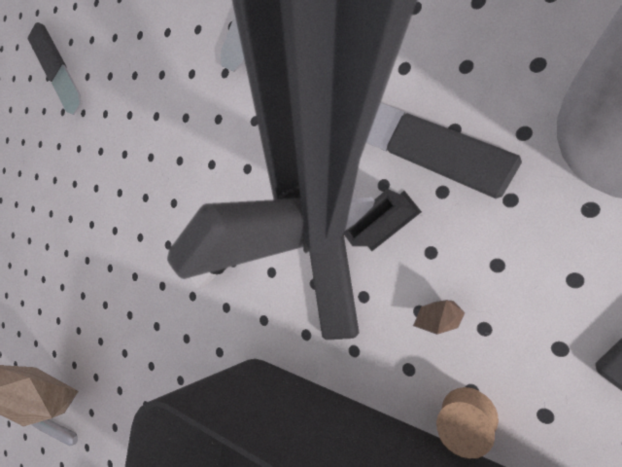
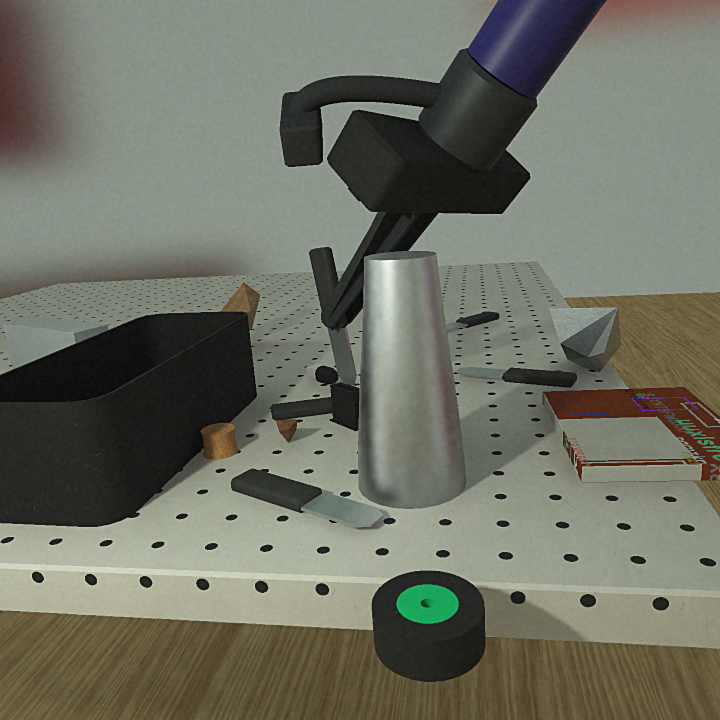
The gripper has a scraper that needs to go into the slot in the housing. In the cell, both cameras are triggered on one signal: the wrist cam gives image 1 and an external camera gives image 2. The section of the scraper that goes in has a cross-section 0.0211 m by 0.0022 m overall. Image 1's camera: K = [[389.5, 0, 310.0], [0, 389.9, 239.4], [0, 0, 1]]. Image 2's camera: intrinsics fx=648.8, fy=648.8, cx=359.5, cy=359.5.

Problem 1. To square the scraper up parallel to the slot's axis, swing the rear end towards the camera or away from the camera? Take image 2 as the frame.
Towards
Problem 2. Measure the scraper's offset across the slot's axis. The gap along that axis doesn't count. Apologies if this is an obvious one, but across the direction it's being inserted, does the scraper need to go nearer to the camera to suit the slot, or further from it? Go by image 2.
nearer
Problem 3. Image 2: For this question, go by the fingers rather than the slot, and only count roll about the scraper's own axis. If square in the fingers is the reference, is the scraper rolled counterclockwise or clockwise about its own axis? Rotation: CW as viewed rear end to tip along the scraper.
Clockwise
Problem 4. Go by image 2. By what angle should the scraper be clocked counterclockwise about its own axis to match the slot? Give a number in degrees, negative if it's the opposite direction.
-2.4
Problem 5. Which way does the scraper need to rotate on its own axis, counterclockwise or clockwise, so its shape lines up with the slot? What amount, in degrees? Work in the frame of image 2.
Clockwise, 2.4°
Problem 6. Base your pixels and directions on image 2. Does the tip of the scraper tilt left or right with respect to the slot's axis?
Right
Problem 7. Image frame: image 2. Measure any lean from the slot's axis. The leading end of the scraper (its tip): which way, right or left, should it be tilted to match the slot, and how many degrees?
Left, 7.6°
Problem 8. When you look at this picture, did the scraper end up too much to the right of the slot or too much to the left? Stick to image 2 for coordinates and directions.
right
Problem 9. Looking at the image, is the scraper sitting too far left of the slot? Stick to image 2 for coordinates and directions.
No
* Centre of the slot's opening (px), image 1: (369, 218)
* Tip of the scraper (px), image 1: (363, 214)
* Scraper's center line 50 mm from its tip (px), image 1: (309, 223)
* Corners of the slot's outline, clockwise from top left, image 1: (347, 229), (386, 197), (392, 205), (353, 238)
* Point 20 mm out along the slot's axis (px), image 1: (353, 215)
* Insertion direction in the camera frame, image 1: [0.47, 0.01, 0.88]
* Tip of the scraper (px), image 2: (349, 384)
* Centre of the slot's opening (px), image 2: (346, 387)
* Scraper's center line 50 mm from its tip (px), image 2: (335, 321)
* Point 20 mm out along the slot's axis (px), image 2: (345, 362)
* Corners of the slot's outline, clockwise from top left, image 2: (335, 385), (340, 383), (359, 389), (353, 391)
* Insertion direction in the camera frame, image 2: [0.07, 0.96, 0.27]
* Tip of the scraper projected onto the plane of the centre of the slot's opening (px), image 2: (349, 386)
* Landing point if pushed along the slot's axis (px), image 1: (364, 214)
